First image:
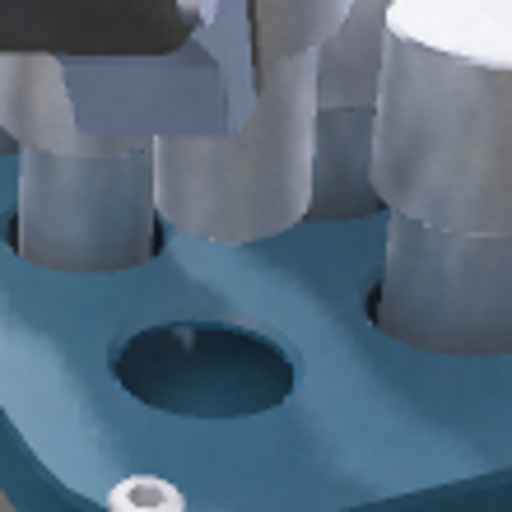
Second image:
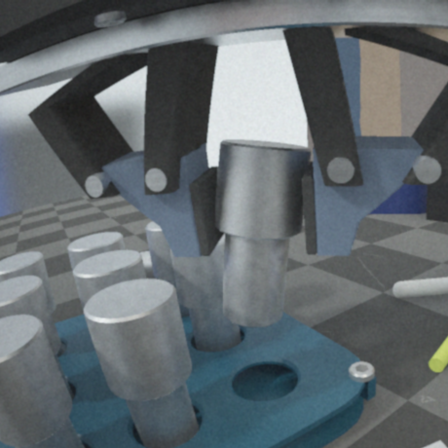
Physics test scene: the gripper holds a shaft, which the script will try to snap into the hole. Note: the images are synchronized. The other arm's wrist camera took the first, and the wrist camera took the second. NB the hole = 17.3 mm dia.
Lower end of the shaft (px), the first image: (231, 200)
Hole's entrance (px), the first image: (204, 361)
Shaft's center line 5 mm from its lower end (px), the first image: (232, 158)
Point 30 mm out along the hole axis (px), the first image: (221, 85)
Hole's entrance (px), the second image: (264, 377)
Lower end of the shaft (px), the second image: (252, 314)
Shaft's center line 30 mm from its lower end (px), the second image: (261, 188)
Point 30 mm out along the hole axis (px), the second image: (250, 267)
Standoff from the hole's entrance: 17.6 mm
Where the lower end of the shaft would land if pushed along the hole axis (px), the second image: (260, 374)
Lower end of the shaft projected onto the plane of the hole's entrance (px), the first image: (220, 357)

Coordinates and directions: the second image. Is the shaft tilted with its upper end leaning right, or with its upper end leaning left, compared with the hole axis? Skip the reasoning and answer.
Right

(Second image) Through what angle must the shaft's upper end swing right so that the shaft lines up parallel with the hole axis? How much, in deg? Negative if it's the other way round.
-9

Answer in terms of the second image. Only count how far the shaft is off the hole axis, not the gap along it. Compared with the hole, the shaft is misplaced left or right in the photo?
Left

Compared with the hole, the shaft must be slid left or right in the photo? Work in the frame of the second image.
Right

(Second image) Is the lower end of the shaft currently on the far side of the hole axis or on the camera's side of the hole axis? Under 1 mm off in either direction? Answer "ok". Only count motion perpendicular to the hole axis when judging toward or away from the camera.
Far side

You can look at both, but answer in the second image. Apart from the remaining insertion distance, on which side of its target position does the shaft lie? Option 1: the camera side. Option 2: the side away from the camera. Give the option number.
2
